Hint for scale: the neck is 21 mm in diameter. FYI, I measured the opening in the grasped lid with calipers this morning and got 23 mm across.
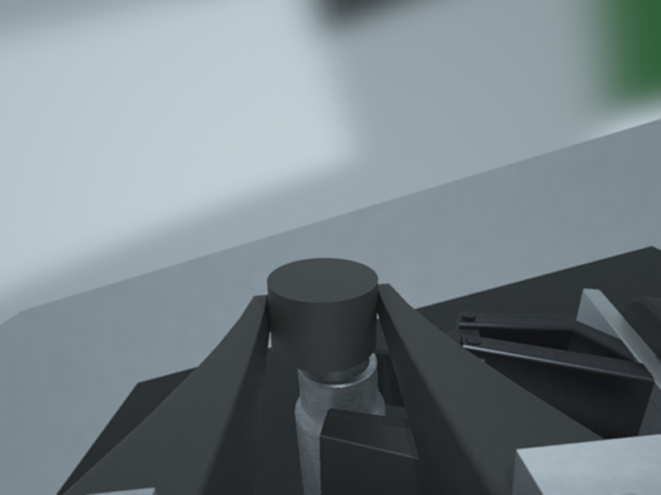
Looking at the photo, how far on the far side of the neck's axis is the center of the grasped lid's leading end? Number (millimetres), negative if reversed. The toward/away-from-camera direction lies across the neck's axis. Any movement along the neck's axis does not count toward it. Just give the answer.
-2.6
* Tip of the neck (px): [336, 360]
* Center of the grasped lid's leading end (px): [324, 341]
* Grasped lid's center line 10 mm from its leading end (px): [323, 305]
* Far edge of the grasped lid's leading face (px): [322, 316]
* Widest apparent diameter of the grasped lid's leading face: 105 px
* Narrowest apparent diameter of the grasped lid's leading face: 57 px
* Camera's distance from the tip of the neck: 11.5 cm
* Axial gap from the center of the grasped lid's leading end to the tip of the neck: 7.7 mm
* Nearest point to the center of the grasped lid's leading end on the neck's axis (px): [335, 335]
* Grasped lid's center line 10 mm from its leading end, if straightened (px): [321, 305]
